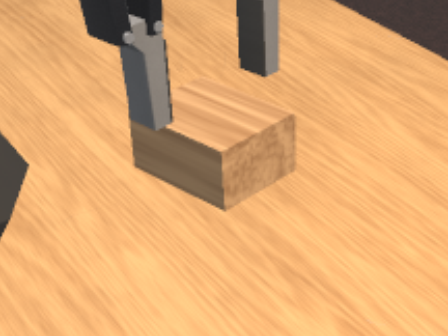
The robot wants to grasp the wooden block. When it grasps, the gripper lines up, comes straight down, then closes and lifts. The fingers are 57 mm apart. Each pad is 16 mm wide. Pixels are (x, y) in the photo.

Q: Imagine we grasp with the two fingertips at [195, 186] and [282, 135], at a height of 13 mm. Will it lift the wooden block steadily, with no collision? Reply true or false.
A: true
